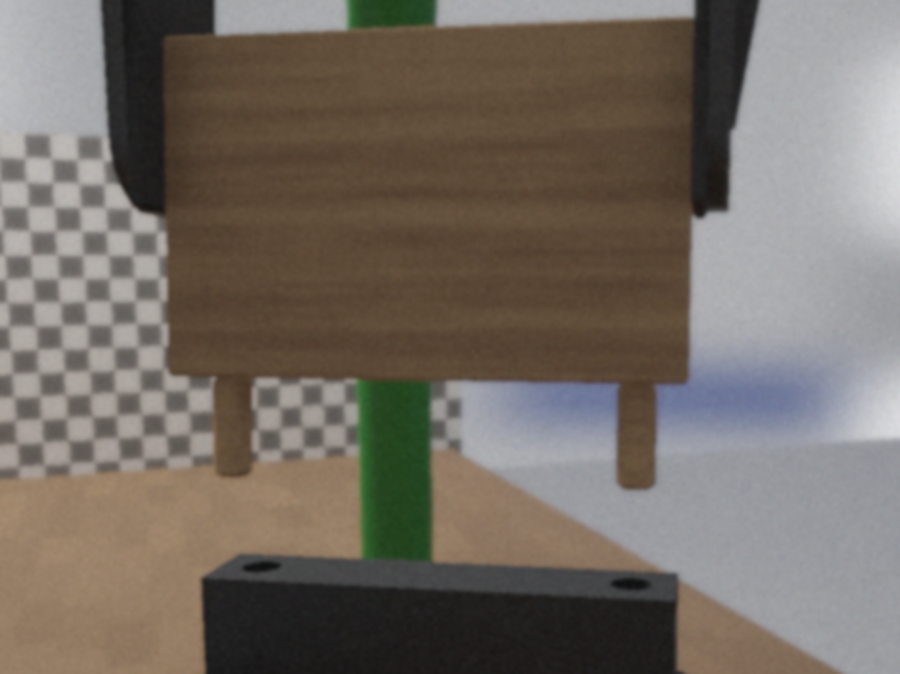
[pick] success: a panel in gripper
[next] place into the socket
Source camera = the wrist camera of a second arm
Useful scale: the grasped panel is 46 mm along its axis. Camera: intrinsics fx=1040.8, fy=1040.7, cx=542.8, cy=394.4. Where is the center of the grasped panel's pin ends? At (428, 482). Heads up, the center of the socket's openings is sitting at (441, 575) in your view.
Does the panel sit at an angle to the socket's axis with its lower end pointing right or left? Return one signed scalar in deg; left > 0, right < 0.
+1
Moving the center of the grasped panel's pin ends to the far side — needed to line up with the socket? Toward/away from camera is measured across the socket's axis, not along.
yes
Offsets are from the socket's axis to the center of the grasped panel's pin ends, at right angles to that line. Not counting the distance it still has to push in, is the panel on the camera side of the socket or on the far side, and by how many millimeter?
On the camera side, 8.3 mm.
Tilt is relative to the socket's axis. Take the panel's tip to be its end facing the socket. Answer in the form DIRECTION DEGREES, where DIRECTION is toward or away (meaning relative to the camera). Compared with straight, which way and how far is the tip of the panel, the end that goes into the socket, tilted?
toward 4
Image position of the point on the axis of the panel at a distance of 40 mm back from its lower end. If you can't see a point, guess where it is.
(429, 93)
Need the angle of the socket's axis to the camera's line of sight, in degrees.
73°
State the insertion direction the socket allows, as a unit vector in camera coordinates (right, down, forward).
[0.00, 0.99, 0.13]
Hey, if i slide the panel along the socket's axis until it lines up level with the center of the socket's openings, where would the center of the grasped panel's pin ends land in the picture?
(430, 598)
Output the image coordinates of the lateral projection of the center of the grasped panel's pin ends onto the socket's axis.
(439, 466)
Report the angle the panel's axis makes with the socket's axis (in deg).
4°
